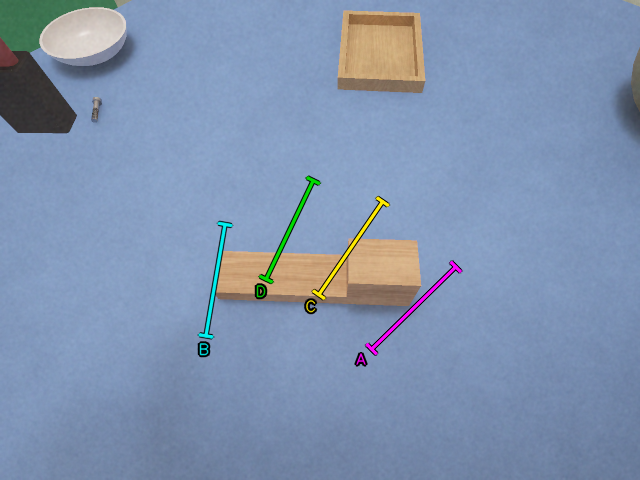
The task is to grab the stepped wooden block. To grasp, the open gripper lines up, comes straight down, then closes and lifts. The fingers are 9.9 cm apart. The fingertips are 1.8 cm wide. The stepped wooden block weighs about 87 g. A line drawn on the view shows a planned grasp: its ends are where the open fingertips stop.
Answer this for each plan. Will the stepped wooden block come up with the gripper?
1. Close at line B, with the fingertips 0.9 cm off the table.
Yes.
